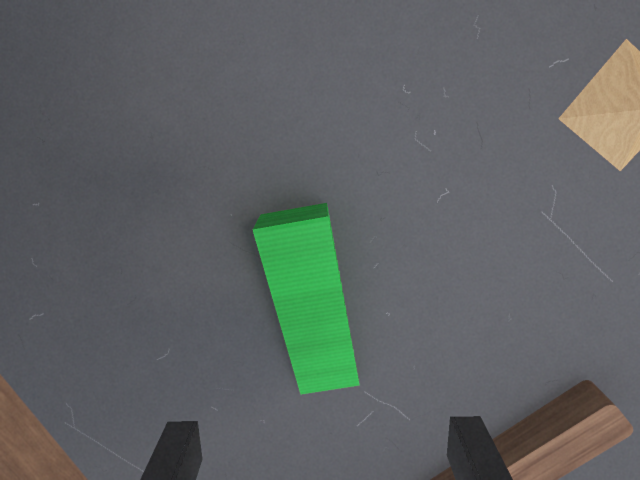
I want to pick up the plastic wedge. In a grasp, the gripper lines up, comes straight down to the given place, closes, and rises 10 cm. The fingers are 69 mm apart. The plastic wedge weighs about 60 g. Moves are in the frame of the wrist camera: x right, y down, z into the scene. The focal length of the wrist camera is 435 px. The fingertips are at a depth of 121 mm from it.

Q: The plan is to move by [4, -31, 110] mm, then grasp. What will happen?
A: It's held firmly, and lifts cleanly.

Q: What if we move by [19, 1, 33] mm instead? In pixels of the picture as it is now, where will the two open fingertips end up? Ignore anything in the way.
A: [278, 399] and [473, 396]

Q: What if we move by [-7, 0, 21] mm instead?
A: [196, 410] and [408, 407]

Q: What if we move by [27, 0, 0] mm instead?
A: [298, 440] and [546, 435]

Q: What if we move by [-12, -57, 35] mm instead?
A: [193, 235] and [386, 232]
